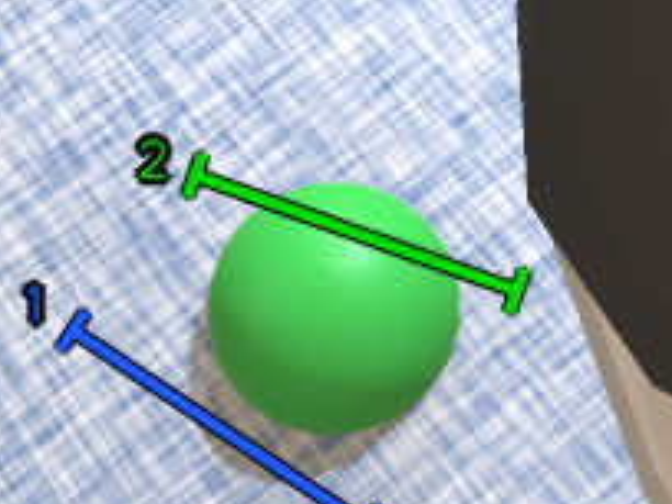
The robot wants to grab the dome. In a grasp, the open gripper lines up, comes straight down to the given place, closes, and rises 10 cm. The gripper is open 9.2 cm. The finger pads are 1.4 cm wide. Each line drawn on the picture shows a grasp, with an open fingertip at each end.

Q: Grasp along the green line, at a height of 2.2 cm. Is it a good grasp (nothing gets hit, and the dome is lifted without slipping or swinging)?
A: No.
